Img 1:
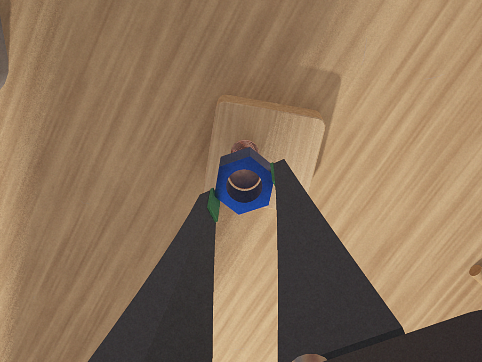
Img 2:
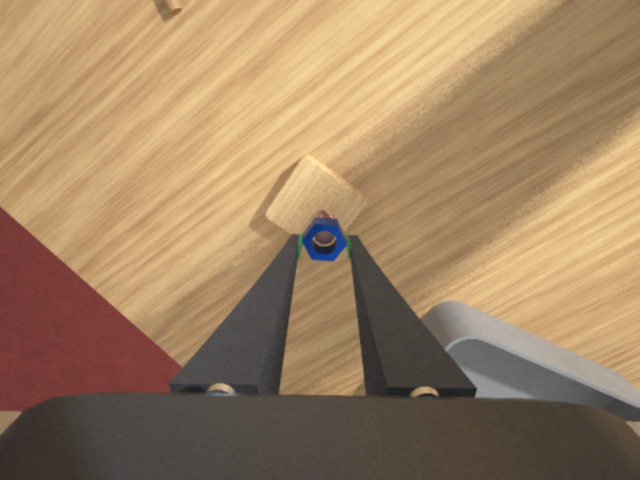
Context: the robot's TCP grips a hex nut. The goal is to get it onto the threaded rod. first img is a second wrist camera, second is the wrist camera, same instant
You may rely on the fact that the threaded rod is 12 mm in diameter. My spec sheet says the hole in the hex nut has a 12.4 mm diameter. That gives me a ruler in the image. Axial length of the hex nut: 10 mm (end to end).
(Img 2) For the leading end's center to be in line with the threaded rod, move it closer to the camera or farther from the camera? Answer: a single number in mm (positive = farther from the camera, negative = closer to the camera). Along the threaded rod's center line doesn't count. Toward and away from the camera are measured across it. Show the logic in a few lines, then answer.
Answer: Img 2: leading end at (324, 235), threaded rod at (324, 234)
Img 1: leading end at (244, 175), threaded rod at (244, 175)
Let g be the gap along the axis, d the offset away from img 2's camera, and s the offset to the right in img 2
s ≈ 0.0 mm
In img 2 it looks 0.2 mm out along the axis: 0.38 g + 0.93 d = 0.2
In img 1 it looks 0.0 mm out along the axis: 0.38 g - 0.84 d + 0.4 s = 0.0
Solving: g = 0.2 mm, d = 0.1 mm
Final answer: -0.1

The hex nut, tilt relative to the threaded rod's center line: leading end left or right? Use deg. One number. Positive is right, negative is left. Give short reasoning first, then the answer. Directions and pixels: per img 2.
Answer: Leading end at (324, 235)
10 mm back along its center line: (324, 243)
If it were straight, that would be at (324, 243)
The difference has a component of 0.0 px right
At about 2.06 px/mm, that's 0.0 / 2.06 = 0.0 mm
Its tail end leans asin(0.0 / 10) = 0° that way
Final answer: 0
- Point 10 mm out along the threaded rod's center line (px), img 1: (244, 186)
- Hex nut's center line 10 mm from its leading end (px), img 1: (244, 186)
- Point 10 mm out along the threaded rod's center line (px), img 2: (324, 242)
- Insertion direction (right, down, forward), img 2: [0.01, -0.39, 0.92]
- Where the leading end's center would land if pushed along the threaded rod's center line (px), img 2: (324, 235)
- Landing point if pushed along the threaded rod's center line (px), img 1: (244, 174)
